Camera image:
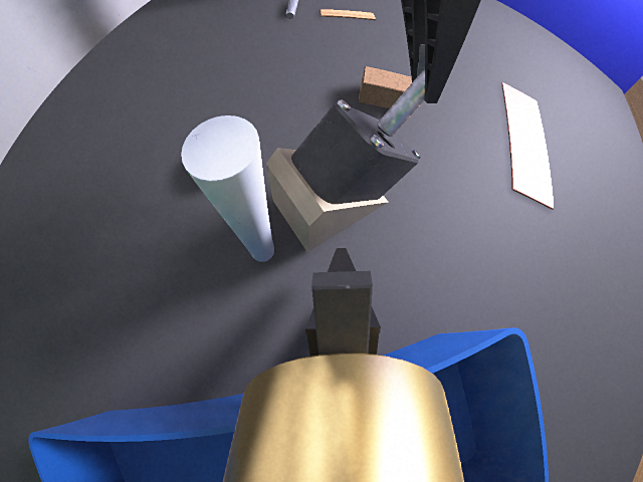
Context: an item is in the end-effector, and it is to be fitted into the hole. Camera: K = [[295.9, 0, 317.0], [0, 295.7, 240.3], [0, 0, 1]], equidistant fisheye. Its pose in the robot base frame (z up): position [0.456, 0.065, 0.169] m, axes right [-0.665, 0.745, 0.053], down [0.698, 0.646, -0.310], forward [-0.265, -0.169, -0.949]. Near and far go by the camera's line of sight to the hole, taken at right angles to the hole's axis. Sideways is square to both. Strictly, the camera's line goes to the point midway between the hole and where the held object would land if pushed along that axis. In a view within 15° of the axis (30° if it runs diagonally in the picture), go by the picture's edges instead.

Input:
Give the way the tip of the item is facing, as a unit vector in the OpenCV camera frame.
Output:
[-0.55, 0.58, 0.60]
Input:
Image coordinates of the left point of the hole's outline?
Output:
(378, 132)
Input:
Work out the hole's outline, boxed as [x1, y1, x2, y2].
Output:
[378, 132, 393, 147]
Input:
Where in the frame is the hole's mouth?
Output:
(386, 139)
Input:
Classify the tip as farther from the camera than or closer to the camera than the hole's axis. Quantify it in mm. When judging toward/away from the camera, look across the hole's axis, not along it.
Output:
Can't tell exactly from this view: probably between 5.0 mm closer and 7.0 mm farther. I'd look again from closer, or from another side.
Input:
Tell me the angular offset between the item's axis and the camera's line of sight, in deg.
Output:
77
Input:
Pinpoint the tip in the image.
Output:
(383, 130)
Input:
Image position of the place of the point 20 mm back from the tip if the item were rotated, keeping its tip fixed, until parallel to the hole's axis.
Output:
(411, 102)
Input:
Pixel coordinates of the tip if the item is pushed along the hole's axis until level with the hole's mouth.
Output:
(381, 133)
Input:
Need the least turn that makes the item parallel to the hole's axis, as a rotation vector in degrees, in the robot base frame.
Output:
[-2, -4, -1]
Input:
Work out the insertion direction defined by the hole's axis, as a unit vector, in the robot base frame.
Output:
[0.65, -0.17, -0.74]
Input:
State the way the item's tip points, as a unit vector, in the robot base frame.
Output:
[0.61, -0.13, -0.78]
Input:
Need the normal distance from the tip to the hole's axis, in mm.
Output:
4.3
